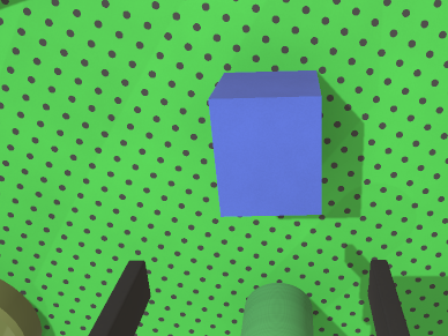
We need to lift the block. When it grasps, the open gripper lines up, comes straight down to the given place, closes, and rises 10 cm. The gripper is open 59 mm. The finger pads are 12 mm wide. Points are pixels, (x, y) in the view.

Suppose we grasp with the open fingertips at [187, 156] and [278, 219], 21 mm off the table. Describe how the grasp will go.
It slips out as the fingers close.
